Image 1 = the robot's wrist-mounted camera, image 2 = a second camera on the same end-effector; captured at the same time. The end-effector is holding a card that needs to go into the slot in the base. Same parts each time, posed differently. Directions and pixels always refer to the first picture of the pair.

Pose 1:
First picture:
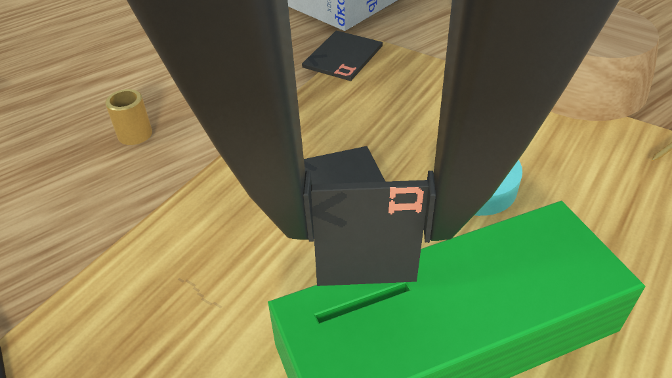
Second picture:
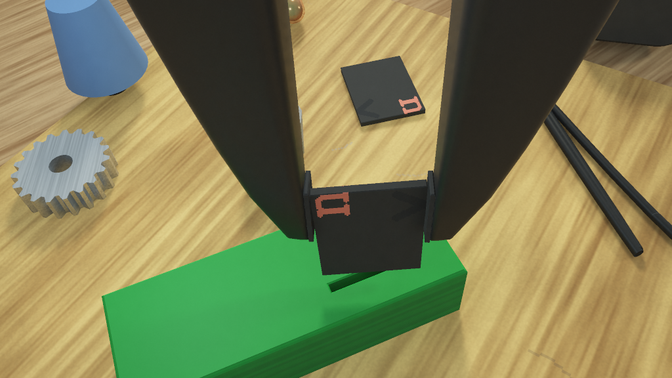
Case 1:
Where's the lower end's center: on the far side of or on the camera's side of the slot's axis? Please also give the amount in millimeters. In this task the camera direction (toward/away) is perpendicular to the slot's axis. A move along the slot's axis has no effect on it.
Far side, 2.5 mm
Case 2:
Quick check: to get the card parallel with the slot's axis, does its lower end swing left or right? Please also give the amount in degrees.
Right, 0.3°
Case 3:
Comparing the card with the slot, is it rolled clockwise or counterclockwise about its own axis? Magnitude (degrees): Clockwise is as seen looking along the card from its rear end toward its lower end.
Clockwise, 20.0°
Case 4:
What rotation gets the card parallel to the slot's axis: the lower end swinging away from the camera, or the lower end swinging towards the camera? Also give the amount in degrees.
Away, 0.3°
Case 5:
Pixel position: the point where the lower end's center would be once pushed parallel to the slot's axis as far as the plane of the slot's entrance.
(366, 293)
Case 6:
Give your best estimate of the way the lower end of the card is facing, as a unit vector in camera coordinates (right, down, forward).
[0.02, 0.72, 0.70]
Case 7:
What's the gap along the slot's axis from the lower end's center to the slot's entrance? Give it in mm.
5.1 mm

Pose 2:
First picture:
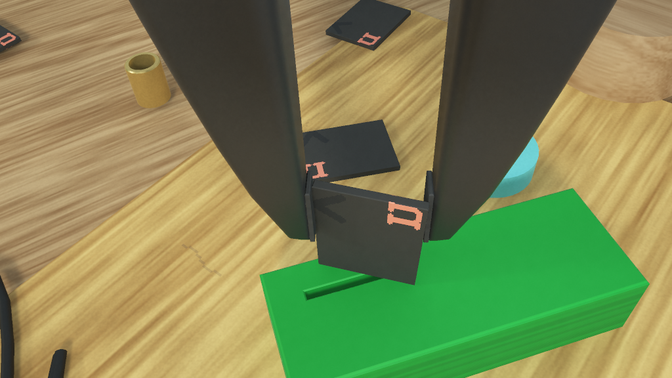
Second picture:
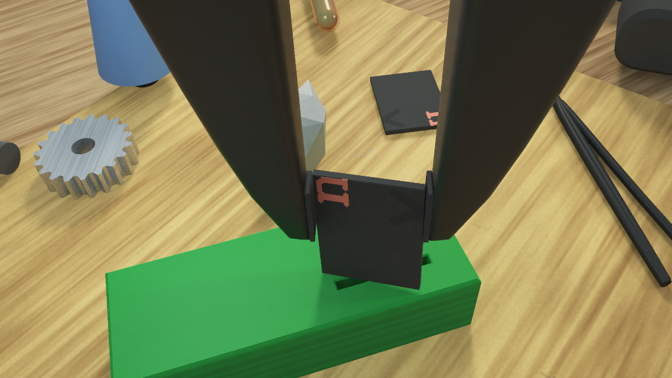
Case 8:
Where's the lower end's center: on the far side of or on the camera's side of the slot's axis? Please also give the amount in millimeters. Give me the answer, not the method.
Far side, 2.4 mm
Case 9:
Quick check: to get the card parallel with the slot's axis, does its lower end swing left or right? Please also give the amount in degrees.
Right, 1.1°
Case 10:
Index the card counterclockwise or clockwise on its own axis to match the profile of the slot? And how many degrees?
Counterclockwise, 32.3°
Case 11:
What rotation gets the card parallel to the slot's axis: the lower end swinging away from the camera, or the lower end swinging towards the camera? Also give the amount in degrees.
Towards, 5.7°
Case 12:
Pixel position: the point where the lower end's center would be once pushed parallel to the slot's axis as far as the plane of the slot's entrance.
(366, 272)
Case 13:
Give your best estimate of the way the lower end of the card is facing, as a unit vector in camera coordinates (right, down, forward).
[0.03, 0.59, 0.80]
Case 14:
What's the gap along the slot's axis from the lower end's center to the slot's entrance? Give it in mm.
0.7 mm

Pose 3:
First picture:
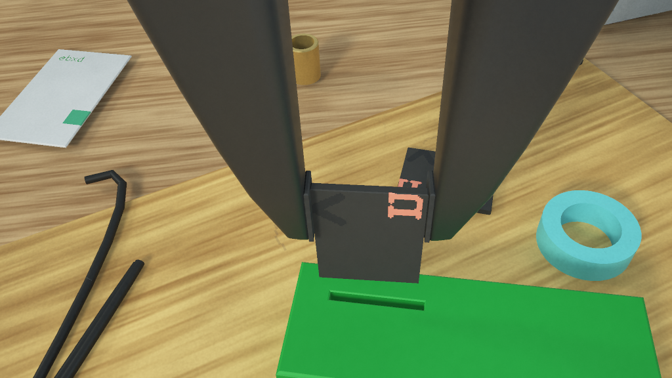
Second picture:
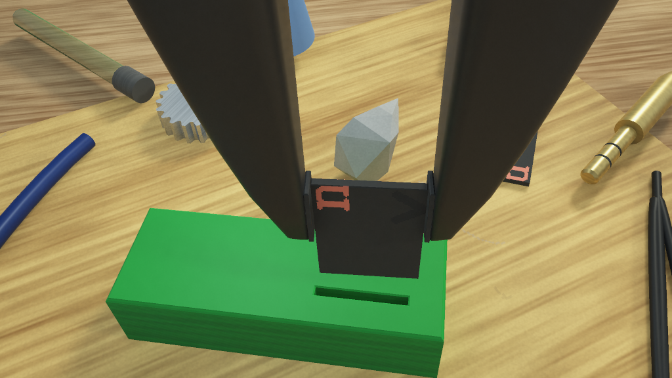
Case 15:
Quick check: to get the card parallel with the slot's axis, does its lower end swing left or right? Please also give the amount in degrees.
0.0°
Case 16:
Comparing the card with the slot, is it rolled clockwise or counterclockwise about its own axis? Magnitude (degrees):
Counterclockwise, 3.0°
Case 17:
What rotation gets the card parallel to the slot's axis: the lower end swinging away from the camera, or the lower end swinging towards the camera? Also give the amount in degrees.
0.0°
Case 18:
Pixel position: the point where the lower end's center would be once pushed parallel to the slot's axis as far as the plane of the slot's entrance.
(368, 300)
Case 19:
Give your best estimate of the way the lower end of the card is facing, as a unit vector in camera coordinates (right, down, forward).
[0.05, 0.67, 0.74]
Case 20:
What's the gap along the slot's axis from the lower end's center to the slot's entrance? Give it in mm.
10.5 mm

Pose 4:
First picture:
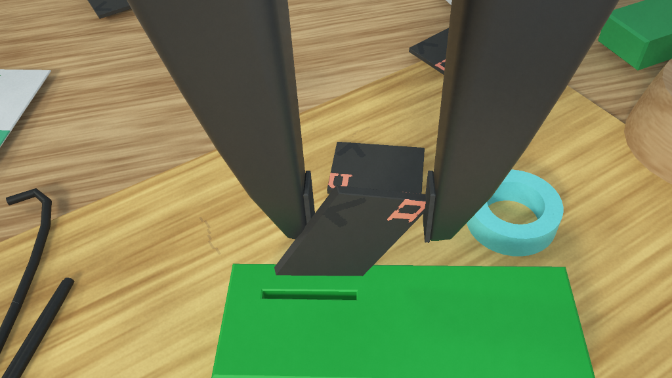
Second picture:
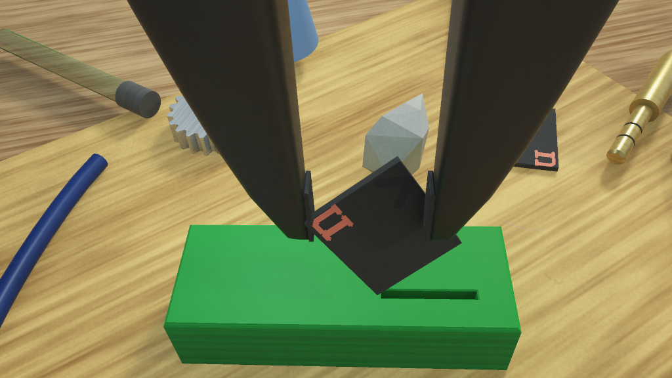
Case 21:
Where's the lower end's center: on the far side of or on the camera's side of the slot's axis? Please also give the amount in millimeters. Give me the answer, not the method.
Camera's side, 1.2 mm
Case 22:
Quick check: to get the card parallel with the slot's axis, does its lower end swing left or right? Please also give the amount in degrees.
Right, 29.0°
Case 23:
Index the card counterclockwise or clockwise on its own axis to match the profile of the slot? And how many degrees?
Clockwise, 18.6°
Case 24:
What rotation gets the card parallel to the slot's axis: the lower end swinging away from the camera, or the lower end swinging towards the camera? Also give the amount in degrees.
Towards, 4.3°
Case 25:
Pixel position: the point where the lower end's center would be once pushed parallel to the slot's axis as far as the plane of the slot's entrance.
(322, 296)
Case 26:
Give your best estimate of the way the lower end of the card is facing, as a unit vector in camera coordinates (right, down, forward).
[-0.45, 0.60, 0.67]
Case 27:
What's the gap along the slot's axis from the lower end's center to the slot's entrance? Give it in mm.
11.0 mm

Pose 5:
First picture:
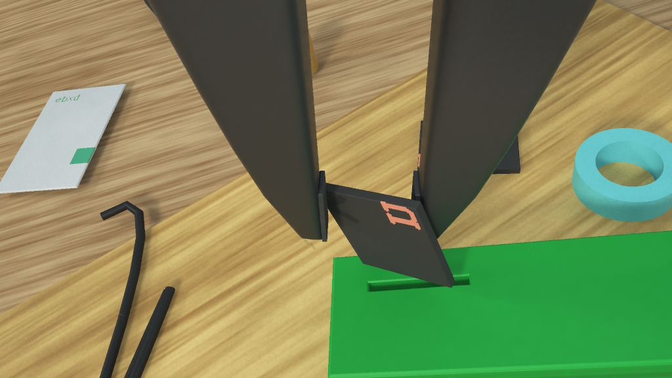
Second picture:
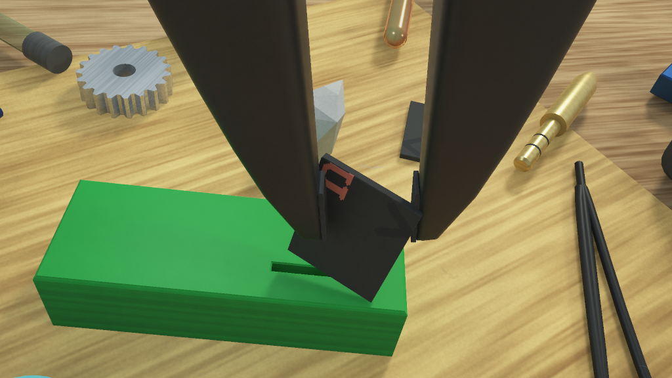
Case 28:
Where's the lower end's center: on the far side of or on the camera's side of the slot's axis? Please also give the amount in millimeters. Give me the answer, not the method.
Far side, 2.2 mm
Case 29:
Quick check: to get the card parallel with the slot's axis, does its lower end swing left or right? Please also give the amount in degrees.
Left, 9.8°
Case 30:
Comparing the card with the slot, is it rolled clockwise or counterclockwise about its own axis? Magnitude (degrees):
Clockwise, 26.5°
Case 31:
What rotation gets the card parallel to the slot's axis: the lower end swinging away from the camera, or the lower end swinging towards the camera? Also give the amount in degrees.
Towards, 0.7°
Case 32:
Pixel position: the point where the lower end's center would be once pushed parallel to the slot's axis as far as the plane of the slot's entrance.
(408, 276)
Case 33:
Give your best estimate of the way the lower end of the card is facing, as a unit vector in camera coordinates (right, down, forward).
[0.36, 0.59, 0.72]
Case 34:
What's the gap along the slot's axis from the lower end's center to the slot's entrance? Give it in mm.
2.1 mm
